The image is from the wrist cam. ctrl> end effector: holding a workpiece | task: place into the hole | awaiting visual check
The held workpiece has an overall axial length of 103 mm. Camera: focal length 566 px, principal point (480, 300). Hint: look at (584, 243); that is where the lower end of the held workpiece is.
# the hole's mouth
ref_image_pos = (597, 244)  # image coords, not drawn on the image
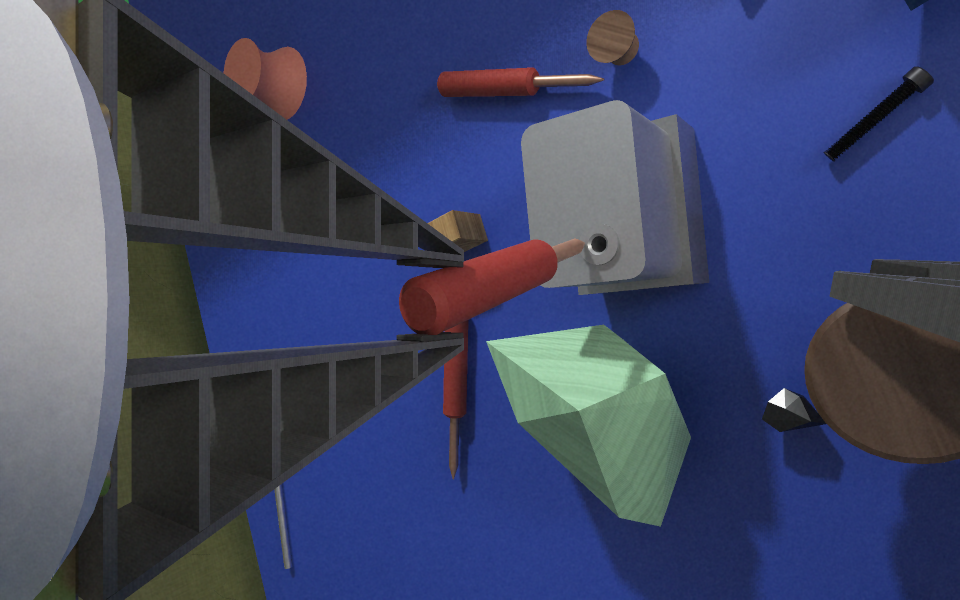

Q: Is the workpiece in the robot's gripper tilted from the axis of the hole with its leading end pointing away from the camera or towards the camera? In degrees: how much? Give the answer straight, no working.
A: Away, 4°
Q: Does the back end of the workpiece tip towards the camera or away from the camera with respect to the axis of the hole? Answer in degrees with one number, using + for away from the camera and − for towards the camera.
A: -4
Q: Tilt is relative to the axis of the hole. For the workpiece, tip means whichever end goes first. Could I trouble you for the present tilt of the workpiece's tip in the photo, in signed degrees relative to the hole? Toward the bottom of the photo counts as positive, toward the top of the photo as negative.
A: -10°
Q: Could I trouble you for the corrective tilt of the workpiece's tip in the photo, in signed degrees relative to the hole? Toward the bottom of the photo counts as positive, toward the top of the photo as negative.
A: +10°
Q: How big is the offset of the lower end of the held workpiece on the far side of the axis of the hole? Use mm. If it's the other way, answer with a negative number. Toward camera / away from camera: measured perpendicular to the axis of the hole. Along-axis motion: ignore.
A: 5
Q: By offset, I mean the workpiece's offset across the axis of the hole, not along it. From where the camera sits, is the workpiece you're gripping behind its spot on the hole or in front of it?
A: Behind
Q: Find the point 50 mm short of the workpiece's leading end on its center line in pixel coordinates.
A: (524, 266)
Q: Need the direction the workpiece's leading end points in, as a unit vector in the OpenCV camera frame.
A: [0.51, -0.23, 0.83]
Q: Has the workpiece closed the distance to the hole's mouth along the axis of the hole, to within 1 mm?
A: Yes
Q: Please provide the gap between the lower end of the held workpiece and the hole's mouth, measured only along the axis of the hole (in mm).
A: 0 mm
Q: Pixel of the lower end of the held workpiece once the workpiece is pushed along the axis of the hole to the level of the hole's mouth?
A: (584, 243)
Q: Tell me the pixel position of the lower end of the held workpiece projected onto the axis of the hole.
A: (597, 244)
